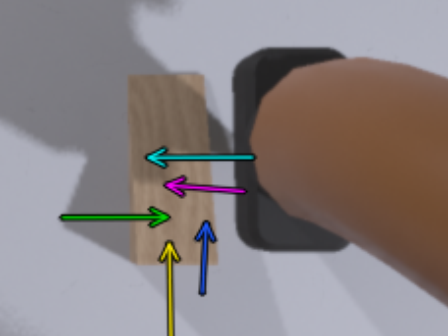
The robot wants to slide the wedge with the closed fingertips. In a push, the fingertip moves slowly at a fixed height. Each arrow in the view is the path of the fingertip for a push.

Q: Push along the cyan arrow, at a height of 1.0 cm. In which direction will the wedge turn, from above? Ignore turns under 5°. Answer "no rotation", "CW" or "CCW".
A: CCW
